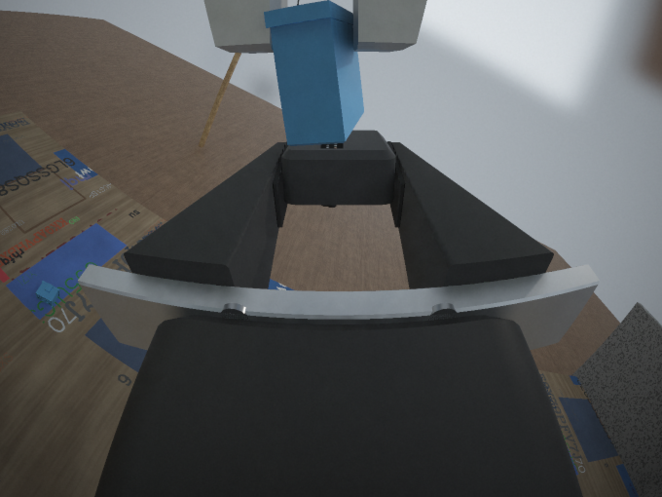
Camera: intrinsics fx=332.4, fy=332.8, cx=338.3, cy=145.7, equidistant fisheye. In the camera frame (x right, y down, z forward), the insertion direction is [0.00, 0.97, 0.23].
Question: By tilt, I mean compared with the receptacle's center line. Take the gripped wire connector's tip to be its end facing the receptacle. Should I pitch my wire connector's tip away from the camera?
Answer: No.
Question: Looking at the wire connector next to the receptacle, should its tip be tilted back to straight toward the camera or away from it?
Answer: Its tip should be tilted back toward the camera.
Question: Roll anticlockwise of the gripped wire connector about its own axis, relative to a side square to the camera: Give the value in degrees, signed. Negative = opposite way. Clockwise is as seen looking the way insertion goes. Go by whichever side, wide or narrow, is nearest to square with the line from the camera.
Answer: -14
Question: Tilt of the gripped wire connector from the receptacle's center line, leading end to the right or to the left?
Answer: right
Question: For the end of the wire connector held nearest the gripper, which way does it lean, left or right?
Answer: left
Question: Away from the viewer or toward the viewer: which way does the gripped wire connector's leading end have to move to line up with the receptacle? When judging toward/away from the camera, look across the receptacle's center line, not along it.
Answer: away
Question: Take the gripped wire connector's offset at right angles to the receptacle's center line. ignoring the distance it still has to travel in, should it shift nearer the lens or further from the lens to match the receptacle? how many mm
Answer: further from the lens, 54.1 mm
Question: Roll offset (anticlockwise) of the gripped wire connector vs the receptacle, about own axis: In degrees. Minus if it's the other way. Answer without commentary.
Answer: -12
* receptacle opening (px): (331, 141)
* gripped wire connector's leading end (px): (331, 127)
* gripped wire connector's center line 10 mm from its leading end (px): (323, 60)
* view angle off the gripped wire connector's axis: 77°
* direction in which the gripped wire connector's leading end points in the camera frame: [0.12, 0.95, 0.28]
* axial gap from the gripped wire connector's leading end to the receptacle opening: 14.1 mm
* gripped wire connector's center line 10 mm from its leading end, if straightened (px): (331, 60)
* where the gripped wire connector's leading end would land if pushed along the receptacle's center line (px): (332, 214)
